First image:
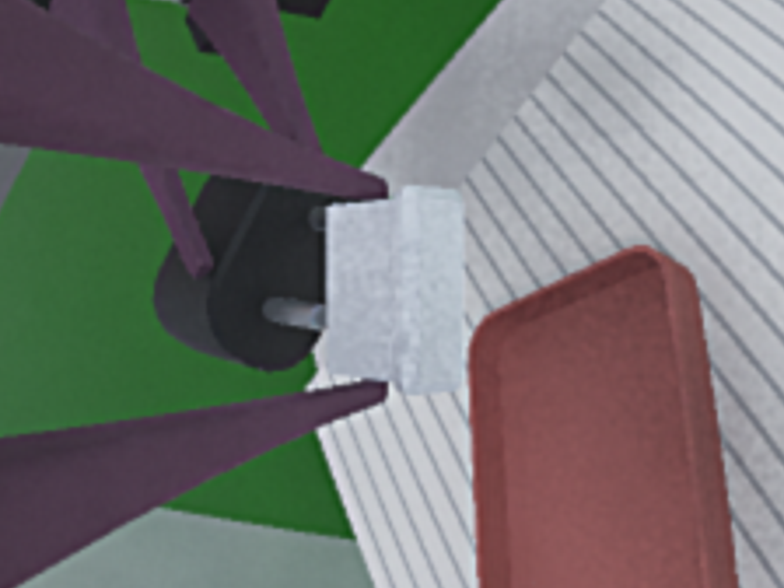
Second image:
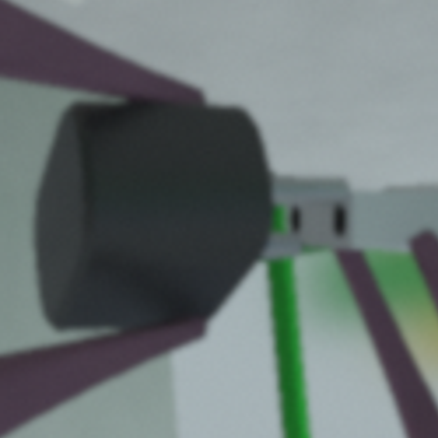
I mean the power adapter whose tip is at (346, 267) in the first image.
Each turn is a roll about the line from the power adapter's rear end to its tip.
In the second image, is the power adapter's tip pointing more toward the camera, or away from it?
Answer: away
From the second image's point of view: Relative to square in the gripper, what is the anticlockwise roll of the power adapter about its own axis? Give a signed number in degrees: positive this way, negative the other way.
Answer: 28
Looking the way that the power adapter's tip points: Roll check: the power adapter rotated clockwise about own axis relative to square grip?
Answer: no
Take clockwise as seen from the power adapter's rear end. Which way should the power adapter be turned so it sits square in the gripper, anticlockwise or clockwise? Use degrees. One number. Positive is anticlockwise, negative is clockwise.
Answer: -28
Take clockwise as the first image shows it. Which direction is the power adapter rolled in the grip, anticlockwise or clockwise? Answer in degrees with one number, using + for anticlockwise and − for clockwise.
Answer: -28
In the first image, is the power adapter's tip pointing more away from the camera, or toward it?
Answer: toward
